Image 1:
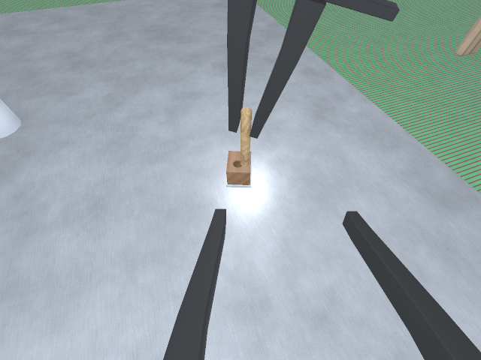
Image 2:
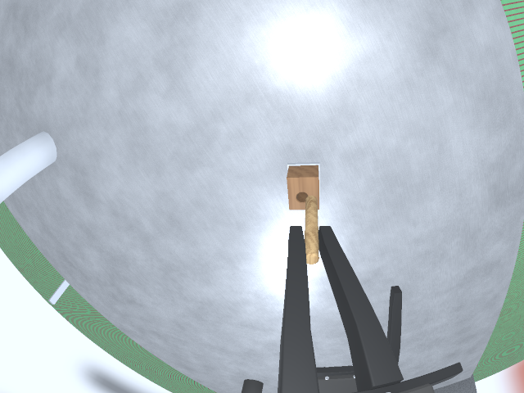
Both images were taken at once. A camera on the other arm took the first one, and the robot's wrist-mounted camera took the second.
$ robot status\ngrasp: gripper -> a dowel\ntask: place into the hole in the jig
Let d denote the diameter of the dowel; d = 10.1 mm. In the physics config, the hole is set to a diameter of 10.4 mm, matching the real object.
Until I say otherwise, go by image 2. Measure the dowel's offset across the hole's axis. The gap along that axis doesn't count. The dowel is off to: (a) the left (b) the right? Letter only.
b
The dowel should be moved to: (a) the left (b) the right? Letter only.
a
